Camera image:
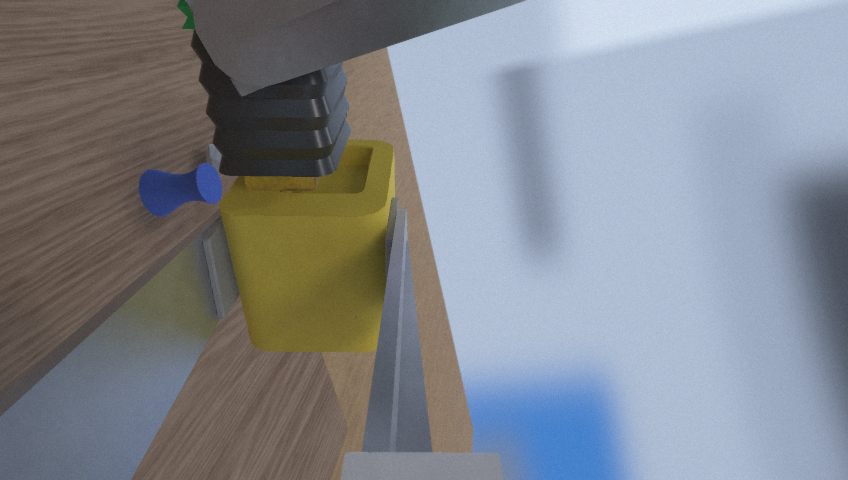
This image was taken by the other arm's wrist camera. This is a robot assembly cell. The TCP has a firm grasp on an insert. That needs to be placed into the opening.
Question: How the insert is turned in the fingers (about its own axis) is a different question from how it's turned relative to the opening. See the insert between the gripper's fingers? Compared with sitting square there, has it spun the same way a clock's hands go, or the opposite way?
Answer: It has spun the opposite way to a clock's hands, by 2.8°.
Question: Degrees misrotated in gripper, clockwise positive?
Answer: -2.8°
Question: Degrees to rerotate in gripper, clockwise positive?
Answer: +2.8°
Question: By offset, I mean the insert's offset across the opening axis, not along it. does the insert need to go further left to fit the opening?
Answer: no
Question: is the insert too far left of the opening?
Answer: yes
